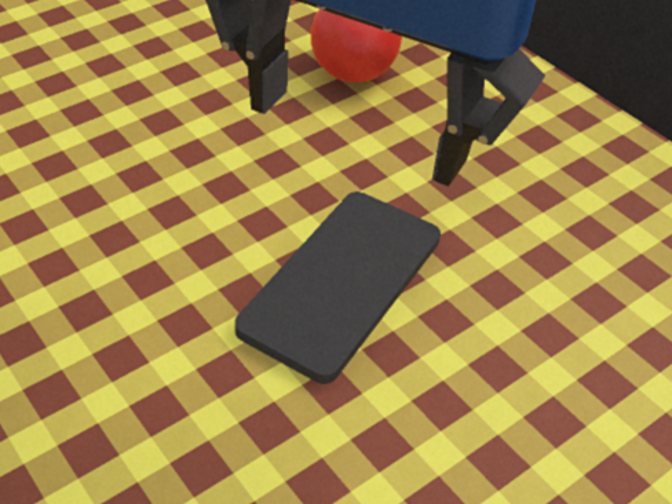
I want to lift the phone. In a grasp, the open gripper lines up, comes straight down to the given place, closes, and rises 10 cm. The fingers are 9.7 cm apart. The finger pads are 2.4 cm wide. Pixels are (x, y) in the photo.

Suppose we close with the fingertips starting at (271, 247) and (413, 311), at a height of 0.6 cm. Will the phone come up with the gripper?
Yes.
